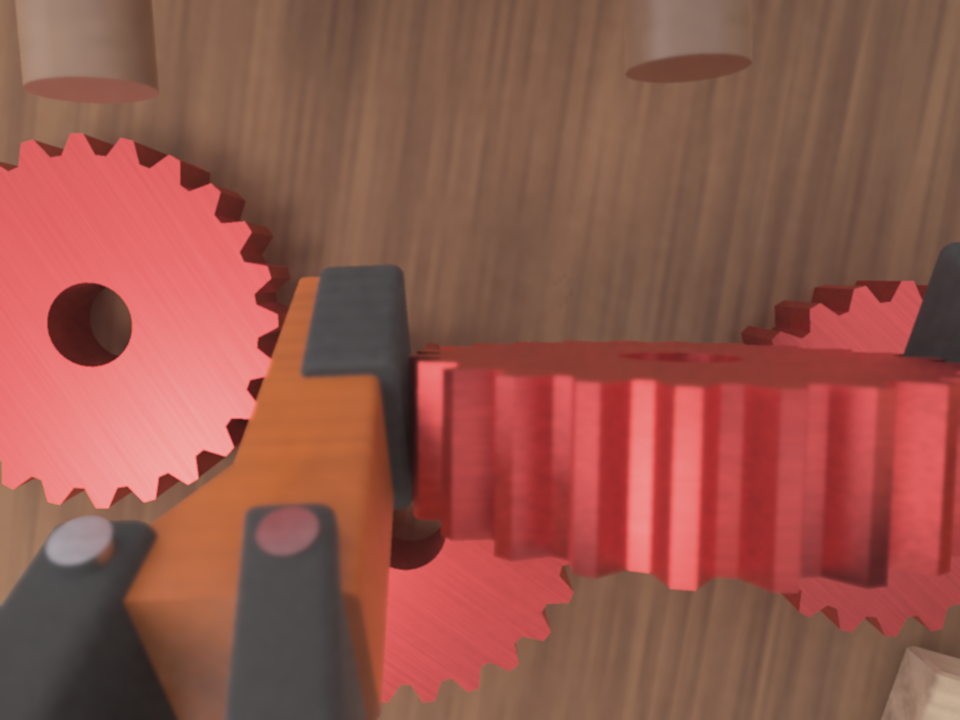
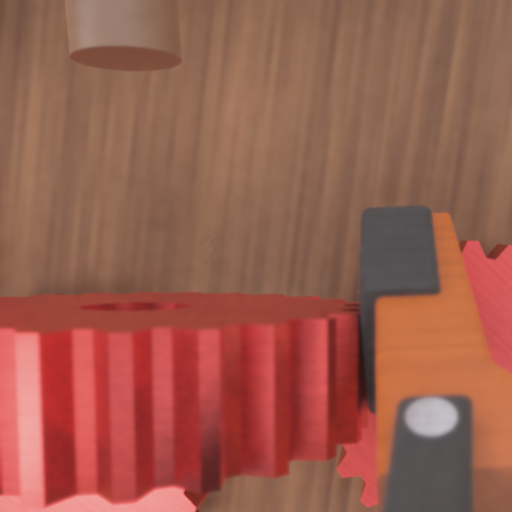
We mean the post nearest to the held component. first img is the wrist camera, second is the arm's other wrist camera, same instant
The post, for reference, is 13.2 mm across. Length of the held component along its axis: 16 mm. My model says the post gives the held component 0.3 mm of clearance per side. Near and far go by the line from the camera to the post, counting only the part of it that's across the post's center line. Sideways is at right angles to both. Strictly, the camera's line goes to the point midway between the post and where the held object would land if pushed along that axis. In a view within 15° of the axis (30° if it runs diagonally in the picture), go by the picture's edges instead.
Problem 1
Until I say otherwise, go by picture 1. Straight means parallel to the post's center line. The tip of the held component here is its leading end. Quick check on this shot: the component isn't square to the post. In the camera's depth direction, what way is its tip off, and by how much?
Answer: Away from the camera, 2°

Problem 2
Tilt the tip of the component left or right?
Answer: Left

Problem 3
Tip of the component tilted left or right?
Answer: Right

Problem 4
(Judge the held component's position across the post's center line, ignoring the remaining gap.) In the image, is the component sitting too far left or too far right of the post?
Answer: Left
